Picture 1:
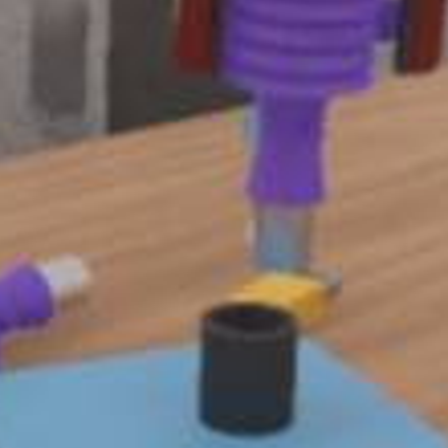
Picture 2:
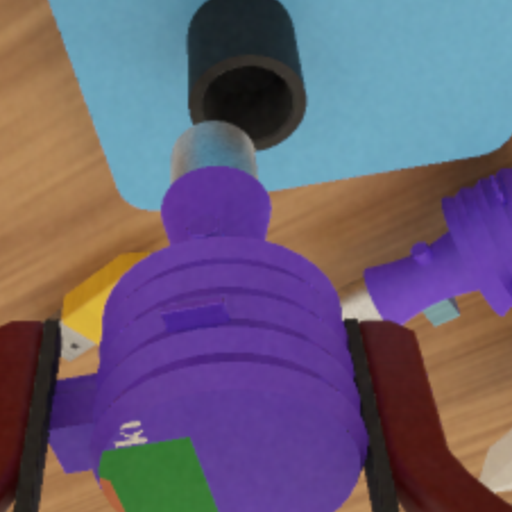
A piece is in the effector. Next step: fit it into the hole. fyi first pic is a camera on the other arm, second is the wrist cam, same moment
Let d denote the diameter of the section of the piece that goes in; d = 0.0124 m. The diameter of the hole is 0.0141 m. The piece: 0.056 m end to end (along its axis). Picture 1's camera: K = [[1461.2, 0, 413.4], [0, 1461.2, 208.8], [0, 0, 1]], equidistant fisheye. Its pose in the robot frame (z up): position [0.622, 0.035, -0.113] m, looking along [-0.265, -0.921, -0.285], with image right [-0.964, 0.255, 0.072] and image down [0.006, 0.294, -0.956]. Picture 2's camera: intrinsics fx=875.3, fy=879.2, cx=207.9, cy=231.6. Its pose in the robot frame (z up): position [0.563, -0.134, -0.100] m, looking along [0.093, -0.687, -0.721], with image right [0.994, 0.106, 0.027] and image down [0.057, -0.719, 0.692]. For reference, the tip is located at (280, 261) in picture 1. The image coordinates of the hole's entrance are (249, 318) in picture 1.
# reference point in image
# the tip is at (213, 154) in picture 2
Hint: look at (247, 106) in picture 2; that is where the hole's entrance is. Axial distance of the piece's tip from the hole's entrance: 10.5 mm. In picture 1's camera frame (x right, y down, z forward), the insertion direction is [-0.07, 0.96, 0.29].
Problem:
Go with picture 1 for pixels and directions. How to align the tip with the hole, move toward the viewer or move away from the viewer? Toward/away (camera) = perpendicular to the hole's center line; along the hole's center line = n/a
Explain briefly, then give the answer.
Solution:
Picture 1: tip at (280, 261), hole at (249, 318)
Picture 2: tip at (213, 154), hole at (247, 106)
Let g be the gap along the axis, d the offset away from picture 1's camera, and s the offset to the right in picture 1
s ≈ 5.2 mm
In picture 1 it looks 10.8 mm out along the axis: 0.93 g + 0.36 d = 10.8
In picture 2 it looks 6.5 mm out along the axis: 0.59 g + 0.75 d - 0.31 s = 6.5
Solving: g = 10.7 mm, d = 2.4 mm
=> toward
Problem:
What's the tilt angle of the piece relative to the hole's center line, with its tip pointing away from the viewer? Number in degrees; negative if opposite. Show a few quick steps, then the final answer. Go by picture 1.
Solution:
If it were straight, the piece would be seen about 71° from end-on
It's seen about 67° from end-on
Its rear end leans 71 - 67 = 4° toward the viewer, so its tip points away from the viewer
=> +4
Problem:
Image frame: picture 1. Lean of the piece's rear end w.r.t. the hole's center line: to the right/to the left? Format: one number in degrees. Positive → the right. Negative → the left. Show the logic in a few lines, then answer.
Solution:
Tip at (280, 261)
30 mm back along its center line: (292, 105)
If it were straight, that would be at (288, 101)
The difference has a component of 4.1 px to the right
At about 5.64 px/mm, that's 4.1 / 5.64 = 0.7 mm
Its rear end leans asin(0.7 / 30) = 1° that way, so its tip points to the left
=> +1
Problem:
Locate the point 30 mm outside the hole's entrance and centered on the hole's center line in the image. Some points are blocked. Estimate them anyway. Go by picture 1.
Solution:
(256, 161)
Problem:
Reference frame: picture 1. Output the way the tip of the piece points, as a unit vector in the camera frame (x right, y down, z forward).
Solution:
[-0.10, 0.93, 0.35]
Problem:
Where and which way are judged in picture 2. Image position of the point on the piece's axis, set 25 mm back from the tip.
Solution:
(219, 268)
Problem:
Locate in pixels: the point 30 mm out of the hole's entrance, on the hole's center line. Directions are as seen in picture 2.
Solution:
(261, 241)
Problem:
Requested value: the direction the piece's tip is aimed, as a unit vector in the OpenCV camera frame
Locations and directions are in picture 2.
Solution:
[-0.03, -0.63, 0.77]
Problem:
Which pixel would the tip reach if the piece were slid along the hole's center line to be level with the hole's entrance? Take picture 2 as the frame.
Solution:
(211, 112)
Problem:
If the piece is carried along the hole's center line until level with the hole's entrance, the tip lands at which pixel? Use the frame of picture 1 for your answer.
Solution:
(277, 314)
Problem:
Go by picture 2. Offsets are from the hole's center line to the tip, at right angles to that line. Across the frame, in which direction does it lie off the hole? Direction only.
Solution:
left
